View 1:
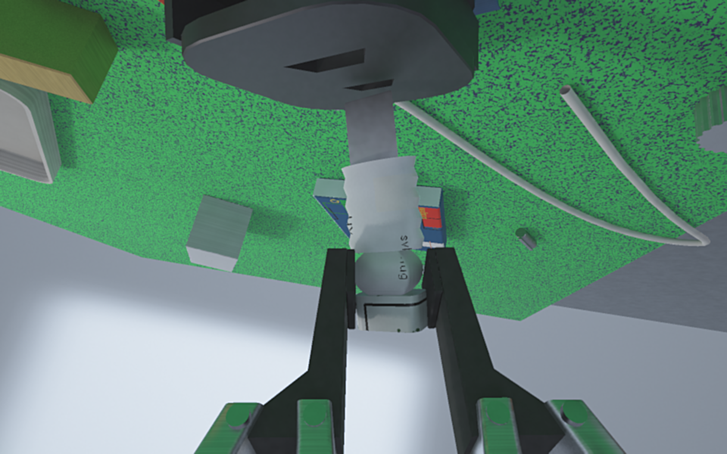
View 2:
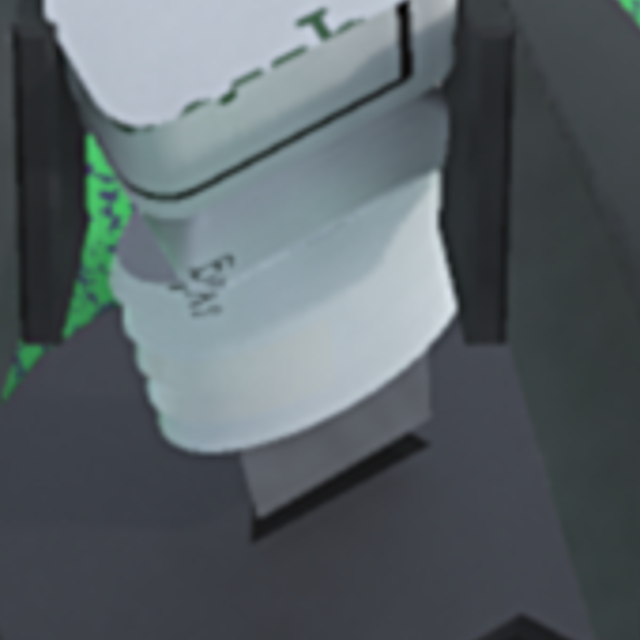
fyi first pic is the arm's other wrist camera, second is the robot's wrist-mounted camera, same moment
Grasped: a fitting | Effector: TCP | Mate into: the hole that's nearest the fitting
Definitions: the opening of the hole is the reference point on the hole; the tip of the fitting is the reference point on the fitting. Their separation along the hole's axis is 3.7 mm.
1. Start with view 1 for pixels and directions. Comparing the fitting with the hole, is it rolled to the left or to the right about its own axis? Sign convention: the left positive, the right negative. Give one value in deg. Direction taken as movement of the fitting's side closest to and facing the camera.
-1

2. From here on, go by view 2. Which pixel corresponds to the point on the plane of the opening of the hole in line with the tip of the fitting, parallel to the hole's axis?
[328, 461]

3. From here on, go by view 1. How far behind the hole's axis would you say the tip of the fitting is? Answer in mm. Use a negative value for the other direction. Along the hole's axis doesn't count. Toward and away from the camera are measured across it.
0.2

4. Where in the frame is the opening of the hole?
[371, 86]

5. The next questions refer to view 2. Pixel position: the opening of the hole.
[325, 464]

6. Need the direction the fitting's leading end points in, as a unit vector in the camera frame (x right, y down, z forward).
[0.09, 0.59, 0.80]

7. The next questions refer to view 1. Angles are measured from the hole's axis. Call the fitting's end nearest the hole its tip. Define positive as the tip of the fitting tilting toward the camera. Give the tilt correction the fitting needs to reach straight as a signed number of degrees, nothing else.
3

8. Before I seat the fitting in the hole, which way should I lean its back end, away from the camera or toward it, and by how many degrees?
Away from the camera, by 3 degrees.

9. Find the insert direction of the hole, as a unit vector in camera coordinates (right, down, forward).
[-0.01, -1.00, -0.06]

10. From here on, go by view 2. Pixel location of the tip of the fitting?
[330, 443]

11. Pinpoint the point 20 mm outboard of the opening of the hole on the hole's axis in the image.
[332, 355]

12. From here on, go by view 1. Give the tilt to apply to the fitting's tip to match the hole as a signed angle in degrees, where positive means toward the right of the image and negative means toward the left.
+5°

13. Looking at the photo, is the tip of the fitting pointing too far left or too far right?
It's pointing too far left.

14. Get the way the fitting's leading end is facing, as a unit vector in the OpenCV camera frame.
[-0.10, -1.00, 0.00]

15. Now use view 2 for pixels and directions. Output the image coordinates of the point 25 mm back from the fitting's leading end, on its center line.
[308, 317]

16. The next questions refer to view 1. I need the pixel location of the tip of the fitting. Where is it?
[371, 98]

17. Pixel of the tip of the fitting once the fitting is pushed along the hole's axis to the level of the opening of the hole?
[370, 86]

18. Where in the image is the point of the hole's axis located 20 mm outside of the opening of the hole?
[372, 152]

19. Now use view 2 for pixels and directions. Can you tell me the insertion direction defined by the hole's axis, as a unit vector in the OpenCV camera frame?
[0.00, 0.64, 0.77]

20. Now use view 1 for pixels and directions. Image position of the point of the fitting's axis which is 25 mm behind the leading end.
[379, 180]
